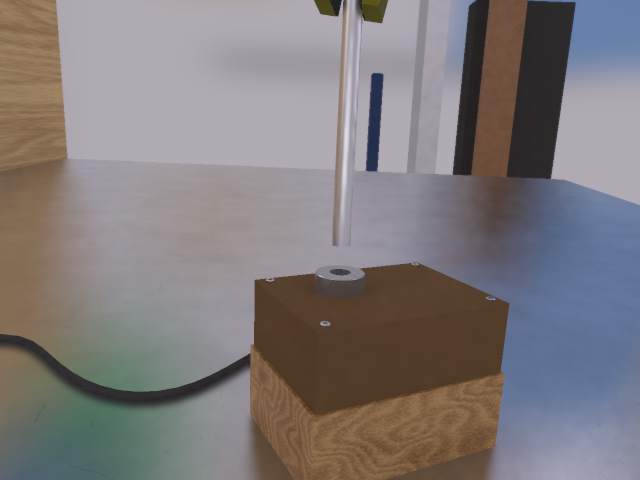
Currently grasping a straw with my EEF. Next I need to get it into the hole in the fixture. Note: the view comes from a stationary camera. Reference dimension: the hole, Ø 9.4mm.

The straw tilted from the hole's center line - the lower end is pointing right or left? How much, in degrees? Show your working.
Lower end at (340, 245)
50 mm back along its center line: (346, 129)
If it were straight, that would be at (346, 129)
The difference has a component of 0.2 px right
At about 2.37 px/mm, that's 0.2 / 2.37 = 0.1 mm
Its top leans asin(0.1 / 50) = 0° that way
Final answer: 0 degrees
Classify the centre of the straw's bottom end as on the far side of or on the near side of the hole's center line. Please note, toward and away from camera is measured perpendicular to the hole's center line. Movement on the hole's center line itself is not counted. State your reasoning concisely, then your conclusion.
Lower end at (340, 245), hole at (340, 272)
Gap along the axis ≈ 11.3 mm
Pushed straight in, it lands at (339, 270)
Its miss has a component of 1.9 px to the far side
Scale that way ≈ 0.65 px/mm
Offset = 1.9 / 0.65 = 2.9 mm
Final answer: Far side
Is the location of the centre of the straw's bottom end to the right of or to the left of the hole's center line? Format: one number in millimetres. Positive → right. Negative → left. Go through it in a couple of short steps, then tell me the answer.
Lower end at (340, 245), hole at (340, 272)
Gap along the axis ≈ 11.3 mm
Pushed straight in, it lands at (339, 270)
Its miss has a component of 0.6 px left
Scale that way ≈ 2.27 px/mm
Offset = 0.6 / 2.27 = 0.3 mm
Final answer: -0.3
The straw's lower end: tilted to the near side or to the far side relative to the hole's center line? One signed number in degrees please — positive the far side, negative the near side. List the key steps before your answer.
If it were straight, the straw would be seen about 76° from end-on
It's seen about 83° from end-on
Its top leans 83 - 76 = 7° to the far side, so its lower end points to the near side
Final answer: -7
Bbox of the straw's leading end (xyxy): [331, 244, 350, 246]
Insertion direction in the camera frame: [-0.04, 0.97, 0.25]
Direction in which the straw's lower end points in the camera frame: [-0.05, 0.99, 0.13]
